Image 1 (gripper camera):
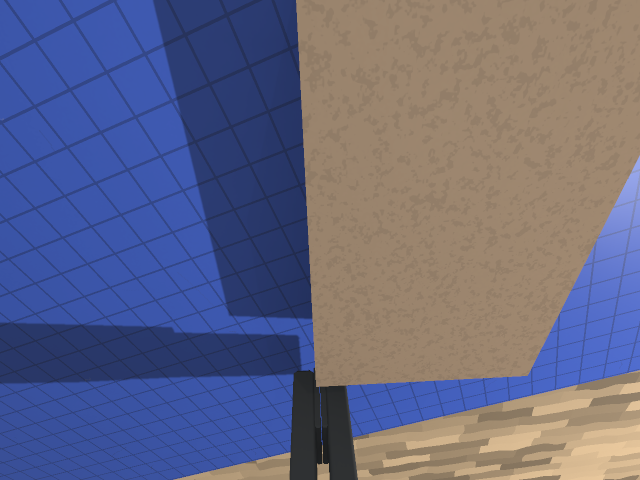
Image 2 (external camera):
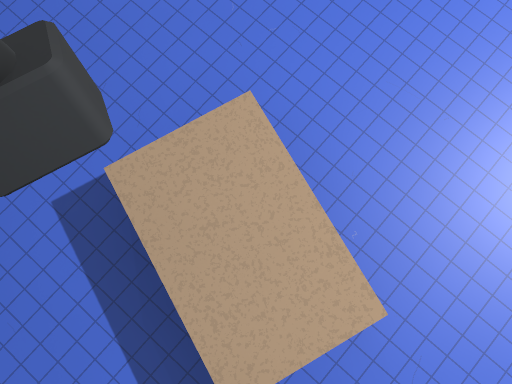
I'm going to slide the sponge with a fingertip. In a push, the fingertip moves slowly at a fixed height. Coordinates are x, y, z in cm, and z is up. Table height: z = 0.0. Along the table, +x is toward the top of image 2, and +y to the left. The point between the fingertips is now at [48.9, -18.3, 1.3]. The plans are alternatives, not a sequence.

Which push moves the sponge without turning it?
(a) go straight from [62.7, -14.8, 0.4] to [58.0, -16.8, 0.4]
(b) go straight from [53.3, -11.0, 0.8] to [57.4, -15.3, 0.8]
(a)

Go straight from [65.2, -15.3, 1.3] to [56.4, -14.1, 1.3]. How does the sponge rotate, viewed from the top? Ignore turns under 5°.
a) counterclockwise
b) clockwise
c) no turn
a
